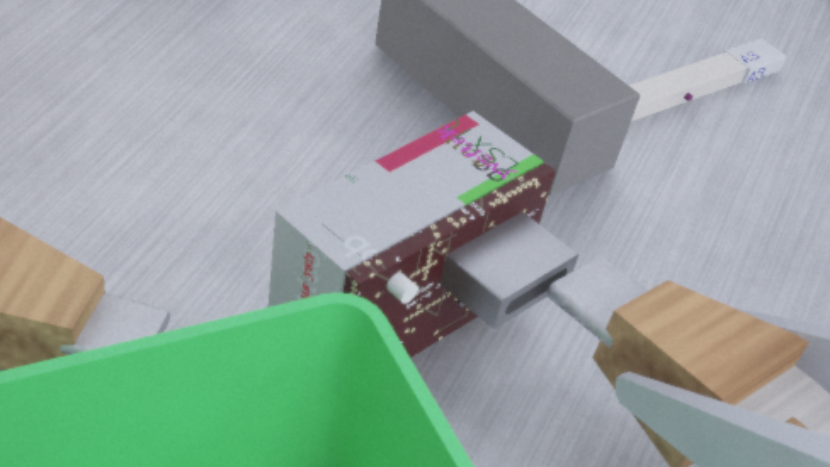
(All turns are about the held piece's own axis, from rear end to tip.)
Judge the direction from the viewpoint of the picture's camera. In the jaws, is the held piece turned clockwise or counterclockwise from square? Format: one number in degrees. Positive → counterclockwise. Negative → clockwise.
-3.4
